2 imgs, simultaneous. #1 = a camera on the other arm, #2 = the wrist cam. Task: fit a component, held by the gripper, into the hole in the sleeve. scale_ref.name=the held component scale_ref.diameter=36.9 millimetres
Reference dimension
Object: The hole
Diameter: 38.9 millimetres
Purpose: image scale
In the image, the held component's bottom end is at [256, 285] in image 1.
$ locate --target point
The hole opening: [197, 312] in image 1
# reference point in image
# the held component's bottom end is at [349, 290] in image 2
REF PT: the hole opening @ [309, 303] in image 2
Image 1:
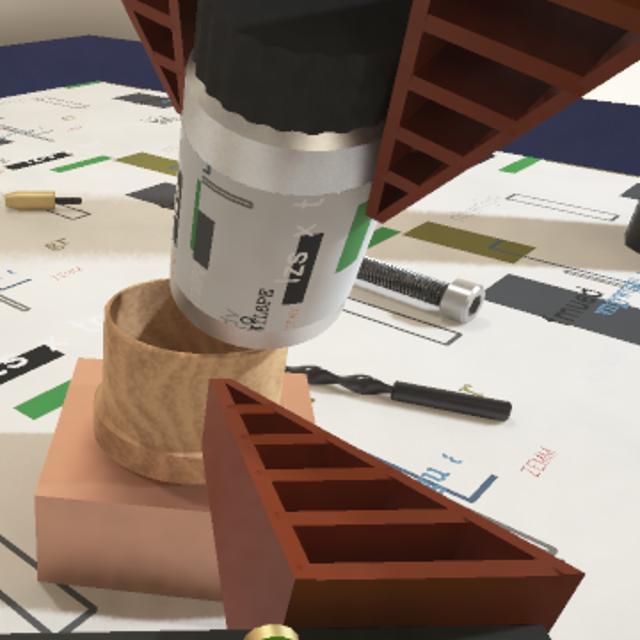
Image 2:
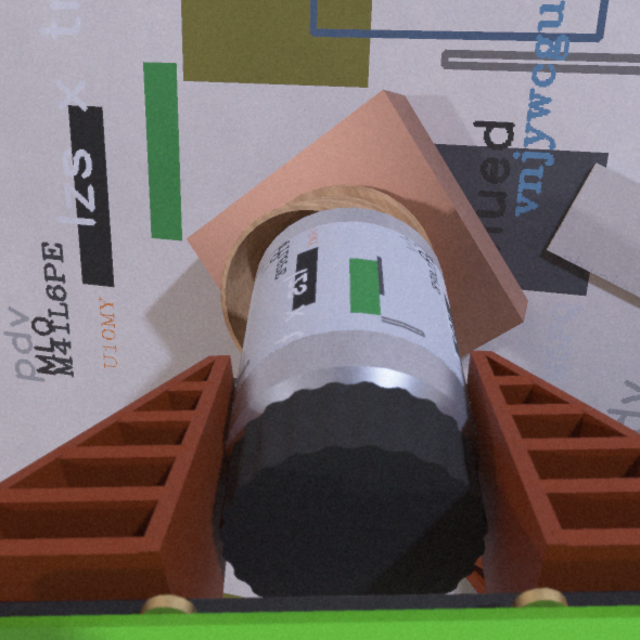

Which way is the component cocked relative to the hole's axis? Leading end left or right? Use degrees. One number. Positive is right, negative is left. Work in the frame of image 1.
-2

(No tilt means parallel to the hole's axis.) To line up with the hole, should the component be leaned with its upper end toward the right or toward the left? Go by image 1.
Its upper end should be leaned toward the left.

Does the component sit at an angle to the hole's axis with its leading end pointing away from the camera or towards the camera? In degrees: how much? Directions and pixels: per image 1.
away, 25 degrees

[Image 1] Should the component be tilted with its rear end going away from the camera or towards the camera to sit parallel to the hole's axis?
away

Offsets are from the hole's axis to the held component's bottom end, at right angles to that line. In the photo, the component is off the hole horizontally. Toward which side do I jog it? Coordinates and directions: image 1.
The left side

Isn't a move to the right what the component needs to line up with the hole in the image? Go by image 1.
No

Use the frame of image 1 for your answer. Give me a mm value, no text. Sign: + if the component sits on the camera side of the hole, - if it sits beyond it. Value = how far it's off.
1.4
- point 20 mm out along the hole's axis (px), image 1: [205, 224]
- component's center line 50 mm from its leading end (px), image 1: [305, 68]
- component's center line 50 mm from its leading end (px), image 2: [352, 470]
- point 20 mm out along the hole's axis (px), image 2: [276, 325]
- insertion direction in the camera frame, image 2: [0.26, -0.32, 0.91]
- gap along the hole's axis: 8.1 mm
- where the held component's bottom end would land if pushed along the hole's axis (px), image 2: [359, 283]
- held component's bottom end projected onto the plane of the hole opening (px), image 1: [251, 320]

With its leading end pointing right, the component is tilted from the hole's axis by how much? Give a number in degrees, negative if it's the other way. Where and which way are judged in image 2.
-15

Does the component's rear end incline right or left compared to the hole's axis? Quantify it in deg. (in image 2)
right, 15 degrees
